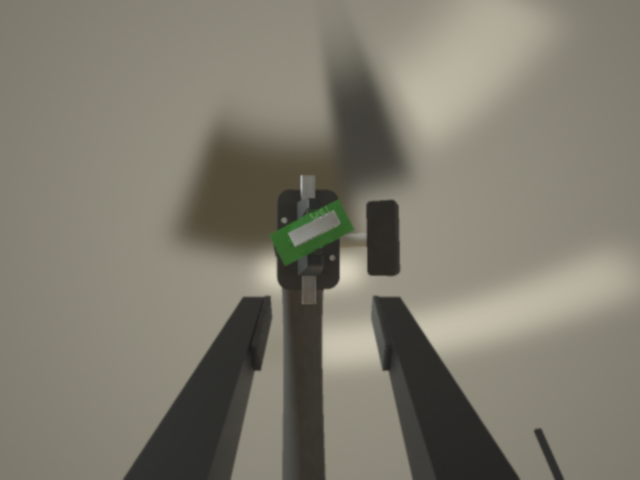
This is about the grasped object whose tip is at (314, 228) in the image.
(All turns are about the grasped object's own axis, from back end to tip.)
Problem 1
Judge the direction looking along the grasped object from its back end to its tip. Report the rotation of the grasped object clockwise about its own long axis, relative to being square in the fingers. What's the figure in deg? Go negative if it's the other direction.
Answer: 27
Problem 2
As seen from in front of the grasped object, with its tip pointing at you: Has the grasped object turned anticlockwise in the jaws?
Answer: Yes
